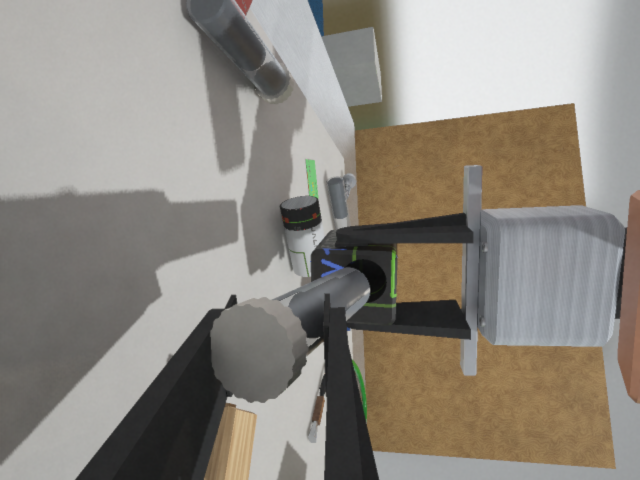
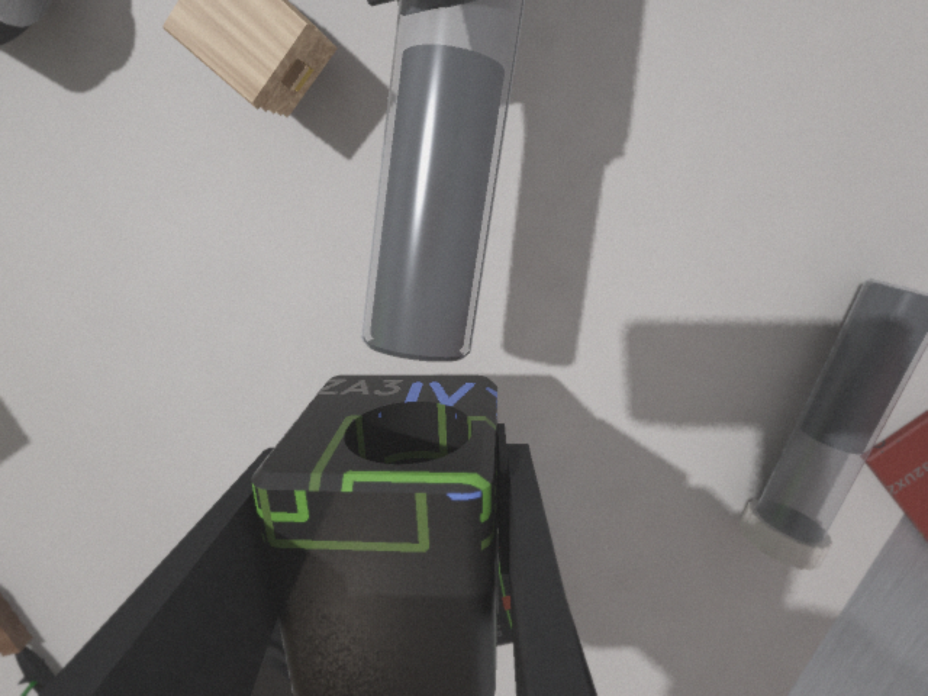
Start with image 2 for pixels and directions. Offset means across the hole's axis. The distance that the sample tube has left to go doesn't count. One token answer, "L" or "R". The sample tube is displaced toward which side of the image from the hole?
R

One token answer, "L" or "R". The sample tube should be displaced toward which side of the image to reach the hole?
L

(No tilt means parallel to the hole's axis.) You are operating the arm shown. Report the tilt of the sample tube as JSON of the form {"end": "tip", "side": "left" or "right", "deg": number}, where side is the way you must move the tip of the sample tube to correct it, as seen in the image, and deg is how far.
{"end": "tip", "side": "right", "deg": 11.1}

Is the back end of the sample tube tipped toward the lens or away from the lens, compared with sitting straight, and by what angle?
Away from the lens, 7.8°

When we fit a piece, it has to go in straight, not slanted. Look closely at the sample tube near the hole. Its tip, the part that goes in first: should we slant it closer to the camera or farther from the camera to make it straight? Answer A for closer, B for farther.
B

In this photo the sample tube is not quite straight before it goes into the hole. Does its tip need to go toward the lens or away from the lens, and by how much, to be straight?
Away from the lens, 7.8°

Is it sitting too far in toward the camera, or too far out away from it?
Too far out away from it

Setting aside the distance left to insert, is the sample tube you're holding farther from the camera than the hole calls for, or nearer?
Farther
